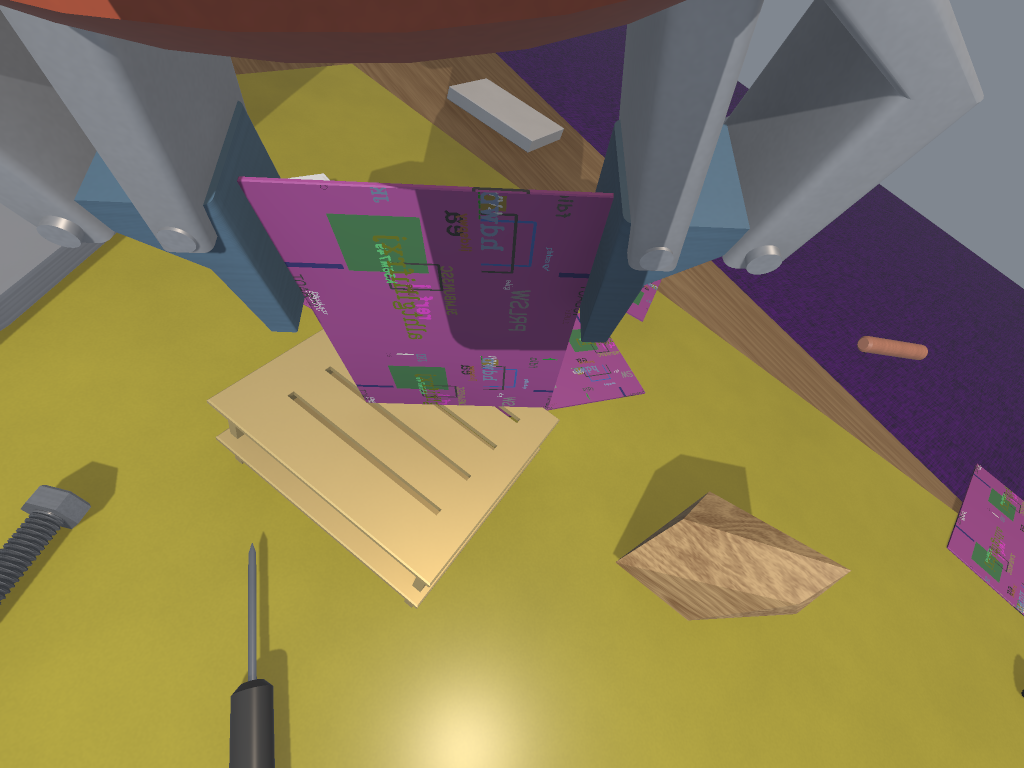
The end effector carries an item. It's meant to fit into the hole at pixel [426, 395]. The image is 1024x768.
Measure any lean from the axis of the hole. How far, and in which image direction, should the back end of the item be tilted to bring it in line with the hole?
11.2° to the right

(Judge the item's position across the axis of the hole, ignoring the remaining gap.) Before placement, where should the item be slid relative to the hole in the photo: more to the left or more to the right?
It should be slid more to the left.

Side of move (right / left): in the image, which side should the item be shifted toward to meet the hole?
Left

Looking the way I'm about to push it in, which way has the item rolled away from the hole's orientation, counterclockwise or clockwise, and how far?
Counterclockwise, 35.3°.

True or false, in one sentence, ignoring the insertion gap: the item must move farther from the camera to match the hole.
True, it must move farther from the camera.

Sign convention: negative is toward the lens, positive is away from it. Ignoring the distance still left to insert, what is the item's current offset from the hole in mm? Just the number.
-6

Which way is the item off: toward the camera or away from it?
Toward the camera, 6 mm.

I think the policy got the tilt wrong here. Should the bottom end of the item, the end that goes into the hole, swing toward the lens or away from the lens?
toward

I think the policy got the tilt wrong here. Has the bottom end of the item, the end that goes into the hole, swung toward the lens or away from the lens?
away
